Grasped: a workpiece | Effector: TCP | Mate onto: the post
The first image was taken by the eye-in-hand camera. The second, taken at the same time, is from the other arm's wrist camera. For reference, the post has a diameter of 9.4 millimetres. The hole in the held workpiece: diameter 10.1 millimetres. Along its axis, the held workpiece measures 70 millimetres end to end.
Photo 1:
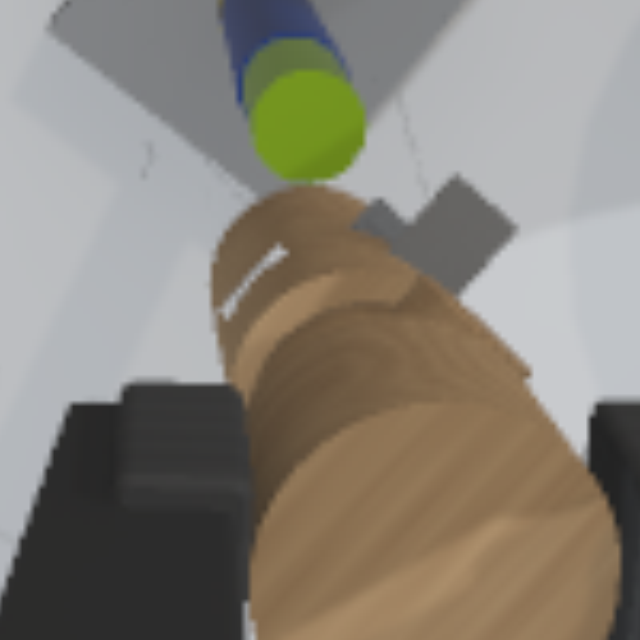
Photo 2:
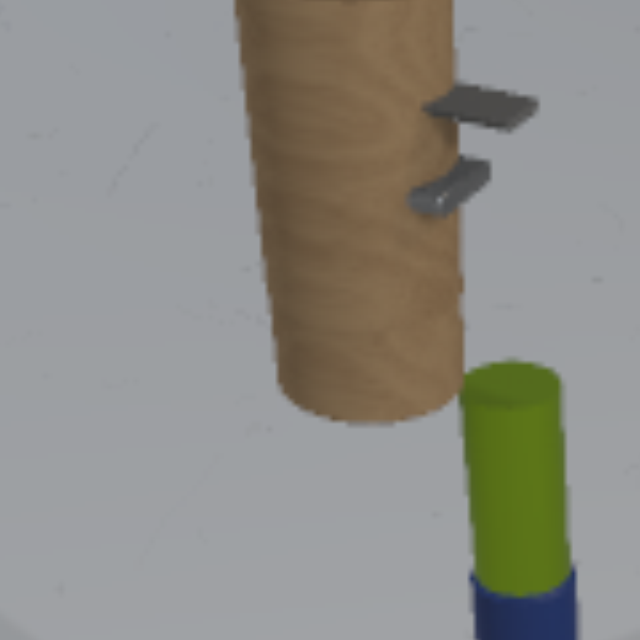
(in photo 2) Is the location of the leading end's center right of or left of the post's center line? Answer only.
Left
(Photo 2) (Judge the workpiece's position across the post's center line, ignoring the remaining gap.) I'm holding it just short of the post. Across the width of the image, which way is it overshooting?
To the left.
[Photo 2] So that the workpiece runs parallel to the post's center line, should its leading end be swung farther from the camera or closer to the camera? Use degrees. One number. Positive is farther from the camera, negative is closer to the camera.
-0.9
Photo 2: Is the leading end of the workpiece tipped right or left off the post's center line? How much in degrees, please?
Left, 2.6°
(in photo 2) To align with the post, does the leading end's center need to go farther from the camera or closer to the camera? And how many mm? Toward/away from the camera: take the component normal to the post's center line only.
Farther, 2.5 mm
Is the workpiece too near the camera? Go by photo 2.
Yes
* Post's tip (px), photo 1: (309, 127)
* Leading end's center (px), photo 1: (308, 283)
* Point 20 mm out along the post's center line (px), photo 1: (327, 177)
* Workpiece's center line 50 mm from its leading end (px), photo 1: (386, 465)
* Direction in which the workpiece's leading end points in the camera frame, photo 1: [0.02, -0.23, 0.97]
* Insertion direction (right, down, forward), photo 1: [0.05, -0.27, 0.96]
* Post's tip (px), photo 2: (510, 384)
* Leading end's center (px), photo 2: (372, 380)
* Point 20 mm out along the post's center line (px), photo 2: (494, 164)
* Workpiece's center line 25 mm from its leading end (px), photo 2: (351, 90)
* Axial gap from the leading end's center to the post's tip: 2.4 mm
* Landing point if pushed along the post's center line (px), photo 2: (375, 405)
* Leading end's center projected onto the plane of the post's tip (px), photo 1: (306, 275)
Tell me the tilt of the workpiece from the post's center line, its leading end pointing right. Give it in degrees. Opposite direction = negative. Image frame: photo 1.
-1.4
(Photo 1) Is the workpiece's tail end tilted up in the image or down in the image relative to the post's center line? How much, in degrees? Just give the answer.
Up, 2.4°
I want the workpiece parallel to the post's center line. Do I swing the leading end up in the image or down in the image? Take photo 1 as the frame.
Up
